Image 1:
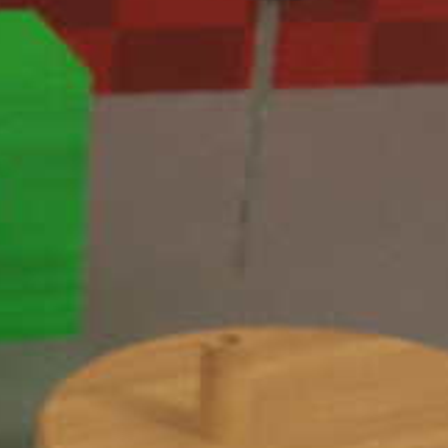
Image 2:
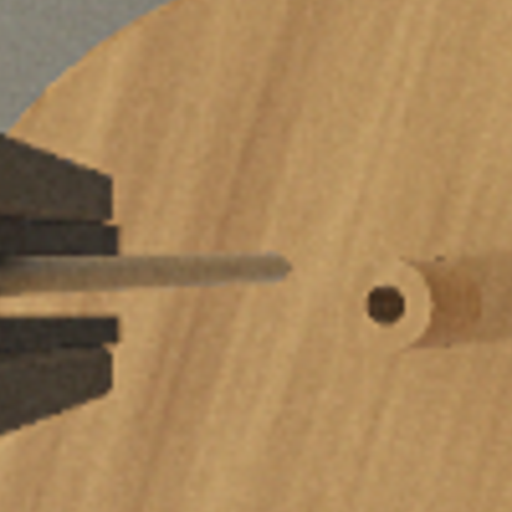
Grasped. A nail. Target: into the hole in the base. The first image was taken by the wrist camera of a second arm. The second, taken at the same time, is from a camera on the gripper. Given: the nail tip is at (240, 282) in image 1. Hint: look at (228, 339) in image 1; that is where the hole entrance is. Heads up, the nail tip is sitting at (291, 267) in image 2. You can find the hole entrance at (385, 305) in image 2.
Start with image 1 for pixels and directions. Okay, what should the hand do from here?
Move the nail 1.0 mm to the left and 4.0 mm away from the viewer. Then push it straight in.
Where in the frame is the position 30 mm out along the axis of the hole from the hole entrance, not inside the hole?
(245, 102)
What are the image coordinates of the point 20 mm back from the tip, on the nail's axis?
(257, 121)
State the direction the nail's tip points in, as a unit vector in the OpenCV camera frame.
[-0.04, 0.88, 0.48]
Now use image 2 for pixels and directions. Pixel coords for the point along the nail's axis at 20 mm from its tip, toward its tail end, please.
(157, 271)
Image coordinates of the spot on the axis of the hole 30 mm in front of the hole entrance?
(214, 309)
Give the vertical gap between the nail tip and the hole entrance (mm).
9.1
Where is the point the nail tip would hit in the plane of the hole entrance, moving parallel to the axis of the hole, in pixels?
(338, 268)
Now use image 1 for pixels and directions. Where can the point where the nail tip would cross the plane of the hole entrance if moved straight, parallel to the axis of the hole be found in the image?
(235, 352)
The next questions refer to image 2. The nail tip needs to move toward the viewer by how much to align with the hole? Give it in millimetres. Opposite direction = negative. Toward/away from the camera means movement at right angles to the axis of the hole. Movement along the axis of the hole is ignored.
3.3
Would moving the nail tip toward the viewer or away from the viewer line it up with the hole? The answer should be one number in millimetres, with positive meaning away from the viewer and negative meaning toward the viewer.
-3.3
